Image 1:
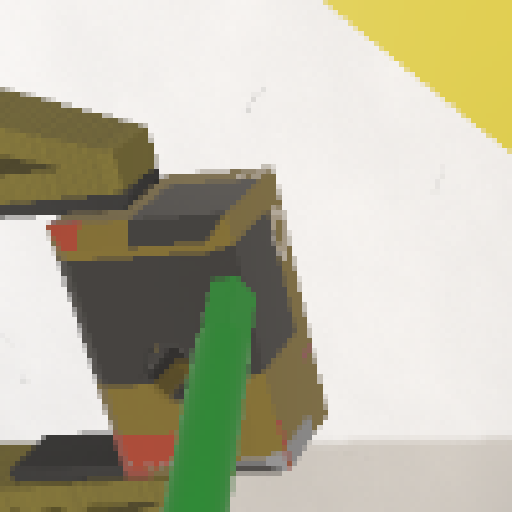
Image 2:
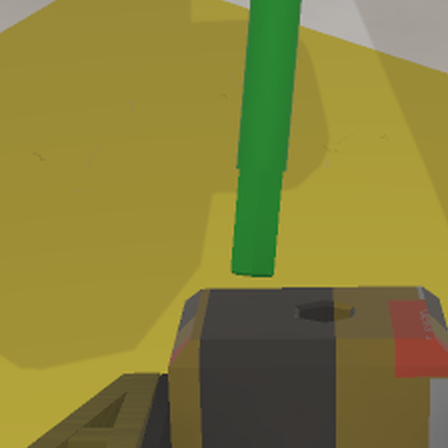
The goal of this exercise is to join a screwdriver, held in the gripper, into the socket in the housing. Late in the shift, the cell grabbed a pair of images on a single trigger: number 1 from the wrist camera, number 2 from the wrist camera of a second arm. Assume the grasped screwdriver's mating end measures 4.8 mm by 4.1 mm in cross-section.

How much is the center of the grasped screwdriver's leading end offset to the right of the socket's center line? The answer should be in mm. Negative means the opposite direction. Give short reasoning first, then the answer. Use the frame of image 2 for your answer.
Leading end at (252, 275), socket at (324, 311)
Gap along the axis ≈ 0.9 mm
Pushed straight in, it lands at (252, 283)
Its miss has a component of 71.8 px left
Scale that way ≈ 10.78 px/mm
Offset = 71.8 / 10.78 = 6.7 mm
Answer: -6.7
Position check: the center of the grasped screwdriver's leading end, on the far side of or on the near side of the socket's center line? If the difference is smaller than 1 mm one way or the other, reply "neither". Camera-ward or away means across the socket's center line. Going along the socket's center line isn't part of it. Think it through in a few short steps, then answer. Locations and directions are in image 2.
Image 2: leading end at (252, 275), socket at (324, 311)
Image 1: leading end at (231, 299), socket at (171, 374)
Let g be the gap along the axis, d the offset away from image 2's camera, and s the offset to the right in image 2
s ≈ -6.7 mm
In image 2 it looks 3.5 mm out along the axis: 0.94 g + 0.33 d + 0.01 s = 3.5
In image 1 it looks -8.7 mm out along the axis: 0.52 g - 0.69 d + 0.5 s = -8.7
Solving: g = 0.8 mm, d = 8.4 mm
Answer: Far side
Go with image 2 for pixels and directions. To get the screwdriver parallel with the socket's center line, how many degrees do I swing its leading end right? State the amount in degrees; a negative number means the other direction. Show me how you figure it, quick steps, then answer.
Leading end at (252, 275)
20 mm back along its center line: (270, 63)
If it were straight, that would be at (247, 64)
The difference has a component of 22.6 px right
At about 10.83 px/mm, that's 22.6 / 10.83 = 2.1 mm
Its tail end leans asin(2.1 / 20) = 6° that way, so its leading end points left
Answer: 6
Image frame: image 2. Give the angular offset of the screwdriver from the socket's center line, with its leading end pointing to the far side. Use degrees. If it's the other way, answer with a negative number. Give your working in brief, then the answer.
If it were straight, the screwdriver would be seen about 72° from end-on
It's seen about 85° from end-on
Its tail end leans 85 - 72 = 13° to the far side, so its leading end points to the near side
Answer: -13
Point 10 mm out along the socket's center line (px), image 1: (133, 417)
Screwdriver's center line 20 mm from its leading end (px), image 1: (213, 404)
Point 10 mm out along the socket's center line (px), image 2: (324, 202)
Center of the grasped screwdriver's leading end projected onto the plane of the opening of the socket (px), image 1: (234, 296)
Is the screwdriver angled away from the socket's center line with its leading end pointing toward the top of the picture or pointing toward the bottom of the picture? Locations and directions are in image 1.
Up
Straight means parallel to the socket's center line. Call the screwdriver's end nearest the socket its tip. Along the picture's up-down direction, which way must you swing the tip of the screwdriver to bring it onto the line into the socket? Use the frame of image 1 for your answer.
Downward
